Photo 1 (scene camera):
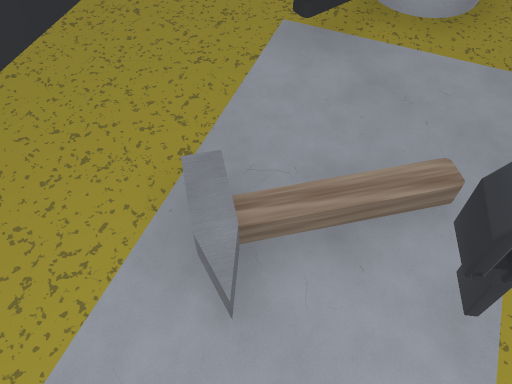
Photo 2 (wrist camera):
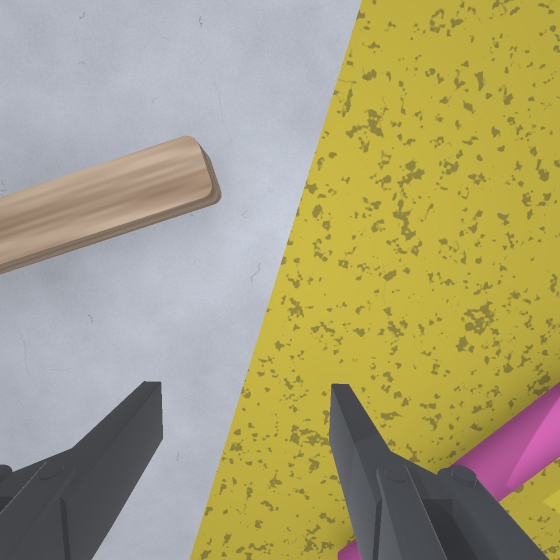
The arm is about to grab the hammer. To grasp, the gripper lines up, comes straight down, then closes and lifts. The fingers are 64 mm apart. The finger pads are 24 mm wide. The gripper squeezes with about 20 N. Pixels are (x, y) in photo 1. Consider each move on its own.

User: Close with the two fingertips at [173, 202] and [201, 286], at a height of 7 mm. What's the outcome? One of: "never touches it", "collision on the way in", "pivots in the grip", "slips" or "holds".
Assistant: collision on the way in

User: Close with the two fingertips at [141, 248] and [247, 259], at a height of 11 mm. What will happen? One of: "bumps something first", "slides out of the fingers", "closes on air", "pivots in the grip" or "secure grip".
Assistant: secure grip

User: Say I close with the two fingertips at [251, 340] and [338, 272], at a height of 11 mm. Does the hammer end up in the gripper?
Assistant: No

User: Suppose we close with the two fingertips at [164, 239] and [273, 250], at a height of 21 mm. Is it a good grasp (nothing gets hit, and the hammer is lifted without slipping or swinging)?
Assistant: Yes.

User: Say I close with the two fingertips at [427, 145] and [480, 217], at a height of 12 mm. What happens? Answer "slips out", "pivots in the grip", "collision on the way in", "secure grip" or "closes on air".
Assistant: pivots in the grip

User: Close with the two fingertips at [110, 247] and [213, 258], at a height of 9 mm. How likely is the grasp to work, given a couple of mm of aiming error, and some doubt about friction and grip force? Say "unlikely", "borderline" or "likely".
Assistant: unlikely

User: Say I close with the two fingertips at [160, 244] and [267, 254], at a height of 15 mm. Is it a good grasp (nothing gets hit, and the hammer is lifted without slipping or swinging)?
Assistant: Yes.
